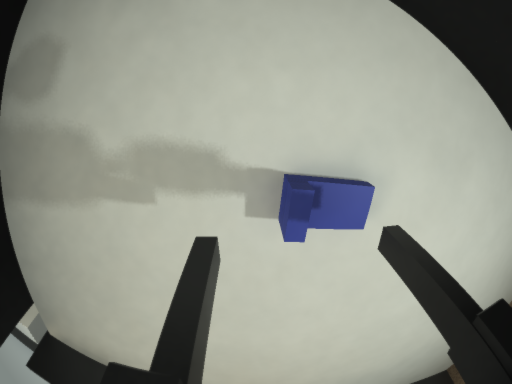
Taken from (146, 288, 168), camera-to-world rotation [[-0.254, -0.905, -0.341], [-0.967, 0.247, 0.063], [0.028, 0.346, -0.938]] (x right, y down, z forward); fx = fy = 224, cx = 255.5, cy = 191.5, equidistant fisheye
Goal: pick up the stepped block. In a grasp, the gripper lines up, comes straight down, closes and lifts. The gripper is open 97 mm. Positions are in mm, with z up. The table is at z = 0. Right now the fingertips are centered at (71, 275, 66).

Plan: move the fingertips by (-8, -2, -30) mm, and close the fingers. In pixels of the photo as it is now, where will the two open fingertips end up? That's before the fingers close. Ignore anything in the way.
(230, 232) and (362, 224)

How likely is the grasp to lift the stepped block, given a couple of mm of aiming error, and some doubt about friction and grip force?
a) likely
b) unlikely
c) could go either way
c

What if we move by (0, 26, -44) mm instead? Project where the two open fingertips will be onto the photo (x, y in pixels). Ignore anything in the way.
(193, 221) and (321, 217)

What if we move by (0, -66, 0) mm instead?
(335, 219) and (451, 208)

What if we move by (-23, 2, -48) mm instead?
(233, 237) and (350, 230)

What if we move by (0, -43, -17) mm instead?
(289, 216) and (415, 208)

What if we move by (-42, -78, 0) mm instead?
(357, 268) and (452, 248)

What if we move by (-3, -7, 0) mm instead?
(233, 250) and (389, 238)

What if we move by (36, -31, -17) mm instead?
(255, 163) and (403, 164)
